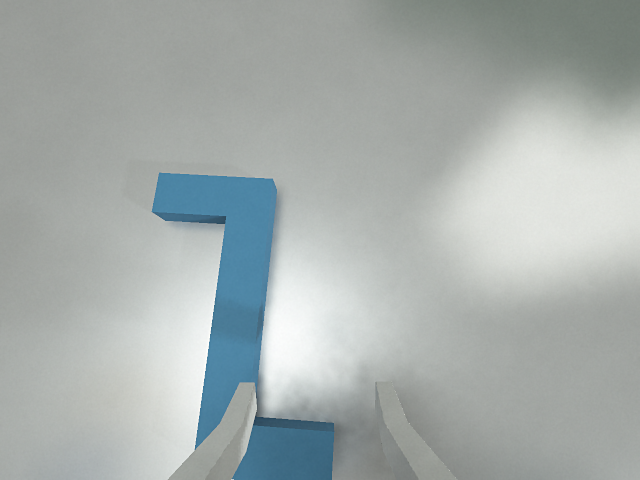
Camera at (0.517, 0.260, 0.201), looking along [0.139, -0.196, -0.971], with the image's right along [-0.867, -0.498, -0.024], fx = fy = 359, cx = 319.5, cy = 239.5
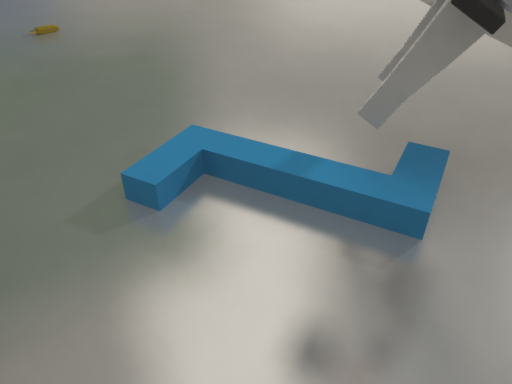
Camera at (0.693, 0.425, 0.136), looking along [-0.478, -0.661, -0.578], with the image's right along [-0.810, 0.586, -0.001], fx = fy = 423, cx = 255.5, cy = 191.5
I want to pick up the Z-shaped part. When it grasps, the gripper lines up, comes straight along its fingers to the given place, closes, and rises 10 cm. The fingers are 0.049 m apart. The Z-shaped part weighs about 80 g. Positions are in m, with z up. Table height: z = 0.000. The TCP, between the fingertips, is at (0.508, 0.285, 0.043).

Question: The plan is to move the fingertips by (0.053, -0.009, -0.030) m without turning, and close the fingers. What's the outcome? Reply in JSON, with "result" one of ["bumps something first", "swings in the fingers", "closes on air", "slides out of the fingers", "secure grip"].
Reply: {"result": "secure grip"}
